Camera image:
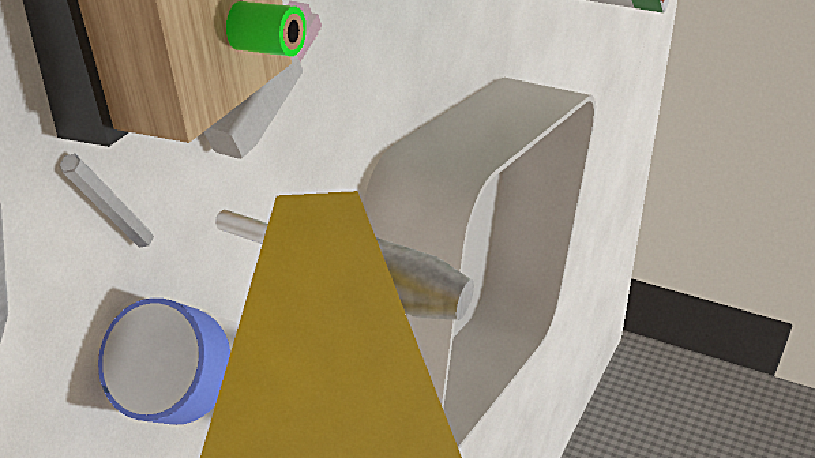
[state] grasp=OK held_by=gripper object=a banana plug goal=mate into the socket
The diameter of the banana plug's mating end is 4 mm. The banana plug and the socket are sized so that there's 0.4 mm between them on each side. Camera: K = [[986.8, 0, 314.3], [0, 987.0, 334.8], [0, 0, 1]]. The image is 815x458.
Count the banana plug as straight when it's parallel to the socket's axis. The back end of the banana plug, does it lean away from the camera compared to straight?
Yes
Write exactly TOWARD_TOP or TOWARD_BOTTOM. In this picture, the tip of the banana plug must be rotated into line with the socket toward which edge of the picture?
TOWARD_BOTTOM
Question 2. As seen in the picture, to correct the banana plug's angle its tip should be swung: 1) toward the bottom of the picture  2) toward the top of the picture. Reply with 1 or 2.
1
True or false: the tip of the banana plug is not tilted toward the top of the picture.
False
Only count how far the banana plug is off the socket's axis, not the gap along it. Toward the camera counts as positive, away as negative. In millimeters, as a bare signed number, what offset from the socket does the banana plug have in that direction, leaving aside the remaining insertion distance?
31.3
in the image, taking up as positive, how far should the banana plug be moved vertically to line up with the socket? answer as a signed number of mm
+38.6 mm
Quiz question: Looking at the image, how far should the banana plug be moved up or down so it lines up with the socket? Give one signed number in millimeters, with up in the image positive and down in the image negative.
+38.6 mm
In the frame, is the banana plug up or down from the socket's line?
It's down from the line in the frame.
